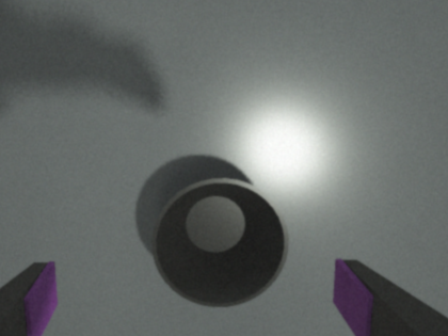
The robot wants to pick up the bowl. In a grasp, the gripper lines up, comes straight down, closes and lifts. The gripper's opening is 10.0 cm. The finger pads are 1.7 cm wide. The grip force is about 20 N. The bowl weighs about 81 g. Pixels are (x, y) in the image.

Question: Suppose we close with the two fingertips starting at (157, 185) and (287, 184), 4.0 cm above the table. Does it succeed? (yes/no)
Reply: no
